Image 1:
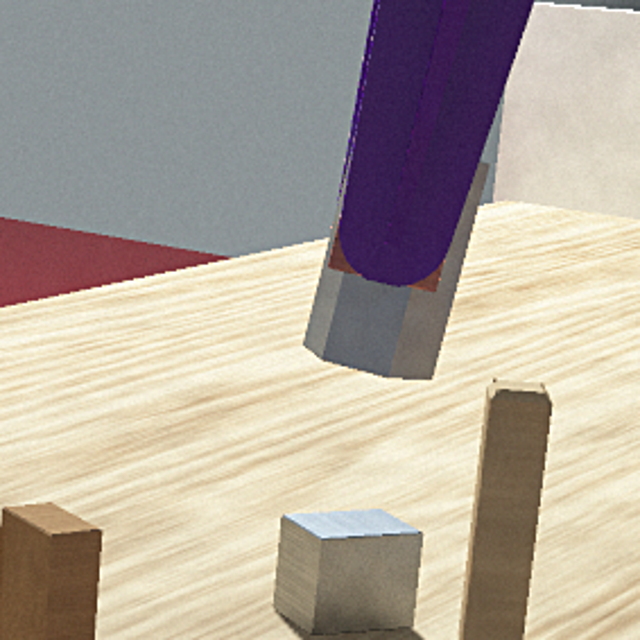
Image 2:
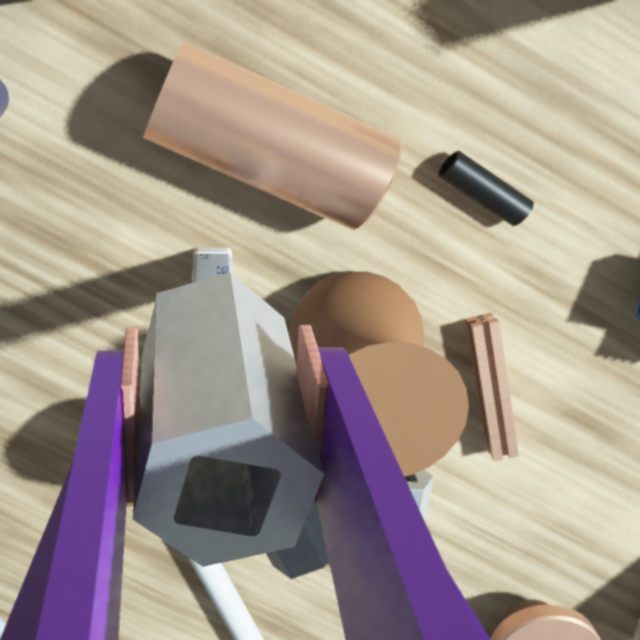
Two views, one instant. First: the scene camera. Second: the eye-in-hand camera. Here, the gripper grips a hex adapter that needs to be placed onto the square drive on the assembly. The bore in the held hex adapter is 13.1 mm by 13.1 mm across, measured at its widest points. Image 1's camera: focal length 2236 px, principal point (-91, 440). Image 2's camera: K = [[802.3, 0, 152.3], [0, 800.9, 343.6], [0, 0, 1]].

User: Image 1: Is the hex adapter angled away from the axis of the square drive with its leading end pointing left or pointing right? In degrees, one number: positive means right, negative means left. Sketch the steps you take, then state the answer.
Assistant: Leading end at (366, 363)
10 mm back along its center line: (378, 318)
If it were straight, that would be at (371, 317)
The difference has a component of 7.0 px right
At about 4.82 px/mm, that's 7.0 / 4.82 = 1.5 mm
Its rear end leans asin(1.5 / 10) = 9° that way, so its leading end points left
Final answer: -9

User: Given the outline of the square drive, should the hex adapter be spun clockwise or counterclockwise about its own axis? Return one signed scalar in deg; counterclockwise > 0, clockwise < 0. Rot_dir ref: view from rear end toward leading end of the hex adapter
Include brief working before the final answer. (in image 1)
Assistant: Across its leading end, its midline runs from (306, 346) to (428, 380)
Matched to the square drive, that would run from (304, 348) to (428, 377)
So it's rolled about 13° clockwise
Final answer: 13

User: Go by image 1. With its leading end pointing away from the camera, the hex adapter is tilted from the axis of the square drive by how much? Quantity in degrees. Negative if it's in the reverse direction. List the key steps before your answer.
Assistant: If it were straight, the hex adapter would be seen about 78° from end-on
It's seen about 81° from end-on
Its rear end leans 81 - 78 = 3° away from the camera, so its leading end points toward the camera
Final answer: -3
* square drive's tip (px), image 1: (520, 385)
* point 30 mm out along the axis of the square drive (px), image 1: (537, 245)
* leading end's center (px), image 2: (211, 336)
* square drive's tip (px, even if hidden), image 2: (210, 475)
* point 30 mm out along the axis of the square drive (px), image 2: (209, 563)
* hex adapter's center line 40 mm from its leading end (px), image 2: (223, 468)
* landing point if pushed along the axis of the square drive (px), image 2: (211, 333)
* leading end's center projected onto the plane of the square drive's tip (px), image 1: (365, 372)
